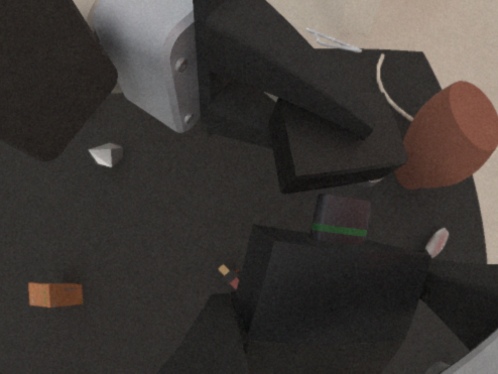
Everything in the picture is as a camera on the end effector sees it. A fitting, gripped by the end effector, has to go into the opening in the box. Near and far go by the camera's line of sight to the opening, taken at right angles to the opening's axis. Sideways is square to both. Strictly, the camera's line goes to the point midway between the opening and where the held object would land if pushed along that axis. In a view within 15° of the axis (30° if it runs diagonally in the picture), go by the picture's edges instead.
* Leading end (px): (345, 197)
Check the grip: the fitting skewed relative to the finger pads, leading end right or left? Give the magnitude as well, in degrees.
Right, 17°
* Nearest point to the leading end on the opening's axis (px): (338, 201)
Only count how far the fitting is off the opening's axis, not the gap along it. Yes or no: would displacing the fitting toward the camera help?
No
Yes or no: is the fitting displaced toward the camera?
Yes
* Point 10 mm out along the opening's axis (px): (340, 211)
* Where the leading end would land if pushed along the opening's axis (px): (341, 178)
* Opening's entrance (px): (334, 182)
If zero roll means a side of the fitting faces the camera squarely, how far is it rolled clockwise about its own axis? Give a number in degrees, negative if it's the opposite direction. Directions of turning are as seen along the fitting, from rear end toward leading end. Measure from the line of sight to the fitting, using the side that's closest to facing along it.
27
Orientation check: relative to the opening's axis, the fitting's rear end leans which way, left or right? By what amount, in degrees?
Left, 21°
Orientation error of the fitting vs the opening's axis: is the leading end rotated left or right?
Right
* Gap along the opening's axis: 0.65 cm
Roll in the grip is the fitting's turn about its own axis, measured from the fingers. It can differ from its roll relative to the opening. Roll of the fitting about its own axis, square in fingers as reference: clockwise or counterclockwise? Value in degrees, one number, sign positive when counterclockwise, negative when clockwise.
2
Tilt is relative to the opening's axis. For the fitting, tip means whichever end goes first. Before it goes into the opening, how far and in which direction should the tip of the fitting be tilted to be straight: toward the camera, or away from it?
4° away from the camera
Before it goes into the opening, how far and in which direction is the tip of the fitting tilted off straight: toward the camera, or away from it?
4° toward the camera
